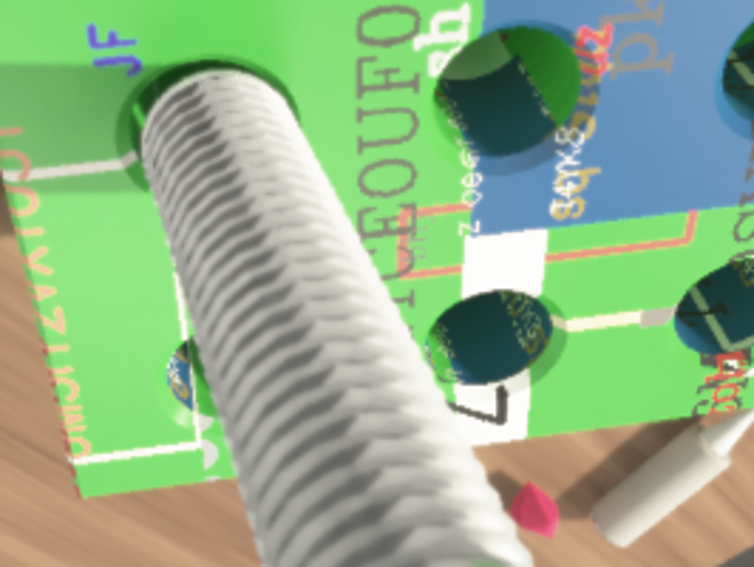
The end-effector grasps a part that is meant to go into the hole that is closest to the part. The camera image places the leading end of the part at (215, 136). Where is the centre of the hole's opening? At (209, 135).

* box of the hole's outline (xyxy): [129, 67, 286, 198]
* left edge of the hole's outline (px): (130, 147)
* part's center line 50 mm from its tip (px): (314, 375)
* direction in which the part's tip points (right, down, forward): [-0.23, -0.52, 0.82]
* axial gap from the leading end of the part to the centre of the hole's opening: 1 mm
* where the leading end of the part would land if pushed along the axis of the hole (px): (214, 129)
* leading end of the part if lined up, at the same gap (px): (209, 141)
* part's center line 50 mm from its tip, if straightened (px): (261, 422)
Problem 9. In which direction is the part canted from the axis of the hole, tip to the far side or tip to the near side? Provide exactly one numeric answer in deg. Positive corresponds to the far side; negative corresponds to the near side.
5
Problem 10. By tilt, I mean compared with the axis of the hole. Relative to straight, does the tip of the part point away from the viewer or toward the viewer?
away
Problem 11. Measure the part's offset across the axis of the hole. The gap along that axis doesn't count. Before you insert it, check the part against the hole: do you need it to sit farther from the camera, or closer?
Farther
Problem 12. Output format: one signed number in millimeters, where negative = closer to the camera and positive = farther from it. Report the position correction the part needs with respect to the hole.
1
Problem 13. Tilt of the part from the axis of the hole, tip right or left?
left
